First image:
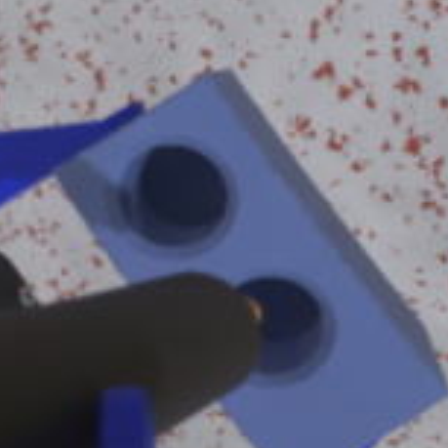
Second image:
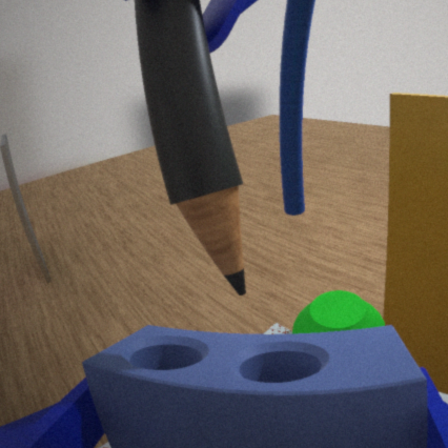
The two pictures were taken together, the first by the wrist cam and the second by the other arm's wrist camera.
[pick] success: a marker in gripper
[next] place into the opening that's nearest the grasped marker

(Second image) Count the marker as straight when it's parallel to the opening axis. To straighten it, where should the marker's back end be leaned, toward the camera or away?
It should be leaned away from the camera.
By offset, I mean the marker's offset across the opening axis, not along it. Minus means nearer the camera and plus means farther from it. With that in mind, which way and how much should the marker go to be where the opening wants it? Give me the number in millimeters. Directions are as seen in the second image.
-5.8 mm
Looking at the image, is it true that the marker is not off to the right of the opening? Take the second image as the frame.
Yes
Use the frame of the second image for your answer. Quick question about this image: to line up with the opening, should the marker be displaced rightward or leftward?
It should be displaced rightward.
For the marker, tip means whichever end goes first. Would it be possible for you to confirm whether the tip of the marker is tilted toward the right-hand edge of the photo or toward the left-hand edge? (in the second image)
It is tilted toward the right-hand edge.
